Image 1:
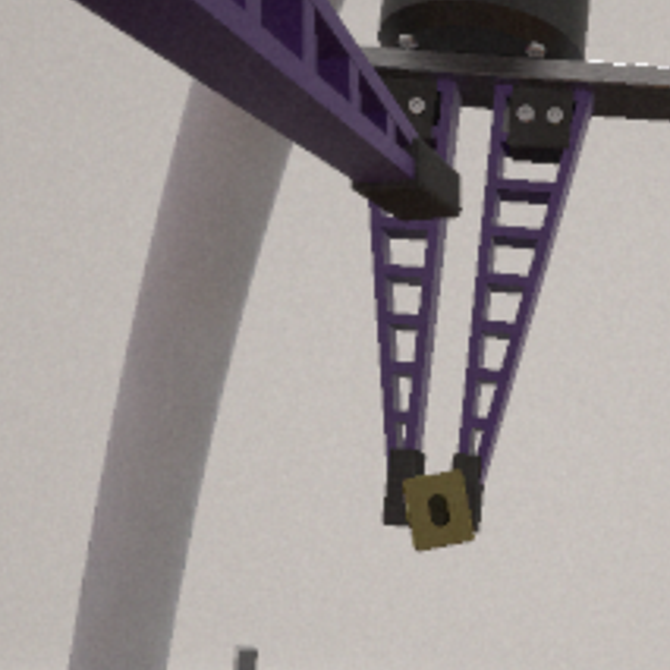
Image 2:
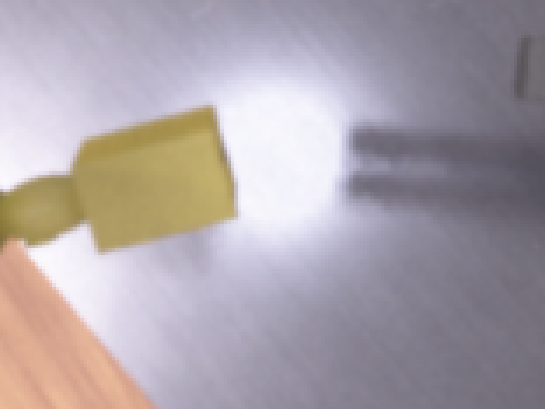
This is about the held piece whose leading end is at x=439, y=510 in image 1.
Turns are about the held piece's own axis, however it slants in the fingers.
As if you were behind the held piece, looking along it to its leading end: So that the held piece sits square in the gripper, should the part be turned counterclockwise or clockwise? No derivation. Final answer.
counterclockwise
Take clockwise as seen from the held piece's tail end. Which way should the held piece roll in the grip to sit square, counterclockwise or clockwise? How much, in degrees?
counterclockwise, 17°
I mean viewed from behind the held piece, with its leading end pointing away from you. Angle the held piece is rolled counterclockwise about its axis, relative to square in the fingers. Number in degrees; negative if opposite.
-17
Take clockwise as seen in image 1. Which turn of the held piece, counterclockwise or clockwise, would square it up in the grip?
clockwise
